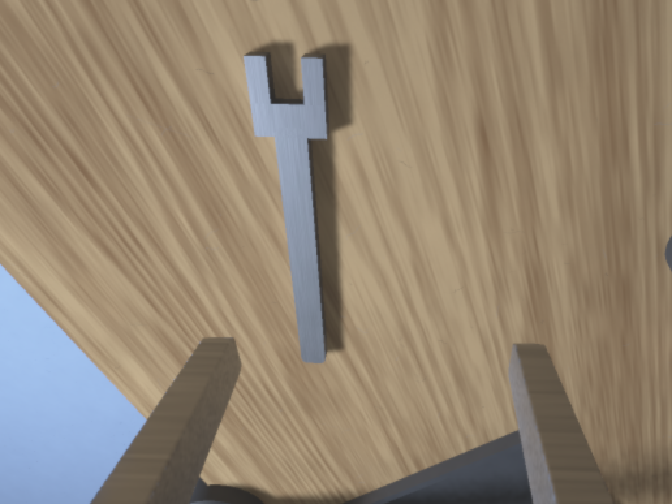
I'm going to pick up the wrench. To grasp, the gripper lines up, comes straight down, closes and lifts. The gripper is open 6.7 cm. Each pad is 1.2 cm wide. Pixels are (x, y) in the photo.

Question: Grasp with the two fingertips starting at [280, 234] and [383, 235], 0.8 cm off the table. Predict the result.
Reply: It's held firmly, and lifts cleanly.
